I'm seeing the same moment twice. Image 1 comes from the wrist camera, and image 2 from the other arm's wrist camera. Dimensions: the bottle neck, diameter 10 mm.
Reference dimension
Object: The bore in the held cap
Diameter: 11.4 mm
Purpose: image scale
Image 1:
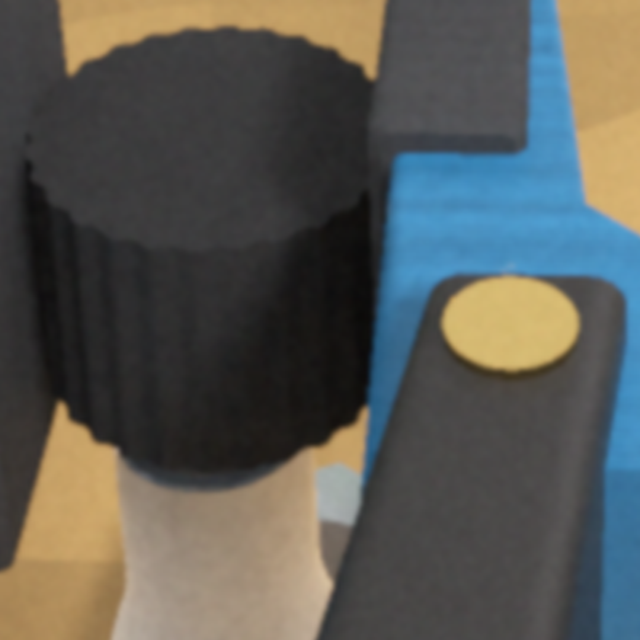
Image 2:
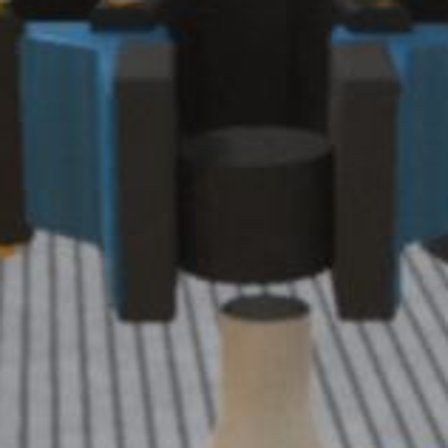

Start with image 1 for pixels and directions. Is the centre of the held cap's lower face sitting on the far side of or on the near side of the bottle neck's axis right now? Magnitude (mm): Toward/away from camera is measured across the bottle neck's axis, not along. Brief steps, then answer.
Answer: Image 1: bottom at (222, 343), bottle neck at (211, 415)
Image 2: bottom at (257, 262), bottle neck at (265, 307)
Let g be the gap along the axis, d the offset away from image 1's camera, and s the offset to the right in image 1
s ≈ 0.8 mm
In image 1 it looks 3.3 mm out along the axis: 0.73 g + 0.69 d = 3.3
In image 2 it looks 4.9 mm out along the axis: 0.95 g - 0.31 d - 0.07 s = 4.9
Solving: g = 5.0 mm, d = -0.5 mm
Answer: 0.5 mm to the near side
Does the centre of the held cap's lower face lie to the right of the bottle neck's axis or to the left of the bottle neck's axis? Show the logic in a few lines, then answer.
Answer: Bottom at (222, 343), bottle neck at (211, 415)
Gap along the axis ≈ 5.1 mm
Pushed straight on, it lands at (228, 420)
Its miss has a component of 16.8 px right
Scale that way ≈ 20.19 px/mm
Offset = 16.8 / 20.19 = 0.8 mm
Answer: Right
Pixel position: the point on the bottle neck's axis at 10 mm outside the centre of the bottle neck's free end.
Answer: (198, 259)
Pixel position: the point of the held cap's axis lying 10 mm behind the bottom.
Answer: (214, 179)
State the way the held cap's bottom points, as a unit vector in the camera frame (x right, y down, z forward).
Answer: [-0.01, 0.87, 0.48]
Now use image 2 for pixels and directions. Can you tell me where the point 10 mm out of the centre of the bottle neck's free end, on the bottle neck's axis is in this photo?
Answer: (265, 218)
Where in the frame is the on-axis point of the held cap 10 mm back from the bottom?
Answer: (254, 172)
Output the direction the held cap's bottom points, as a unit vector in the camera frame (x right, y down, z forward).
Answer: [0.01, 0.92, 0.39]
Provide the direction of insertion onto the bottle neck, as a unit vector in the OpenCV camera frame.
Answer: [-0.01, 0.92, 0.39]
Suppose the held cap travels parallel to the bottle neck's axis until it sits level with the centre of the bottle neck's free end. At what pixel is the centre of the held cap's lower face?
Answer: (257, 306)
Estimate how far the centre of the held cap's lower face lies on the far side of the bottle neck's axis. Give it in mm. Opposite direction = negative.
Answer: 0.3
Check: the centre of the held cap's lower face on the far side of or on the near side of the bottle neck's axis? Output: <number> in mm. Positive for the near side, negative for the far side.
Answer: -0.3
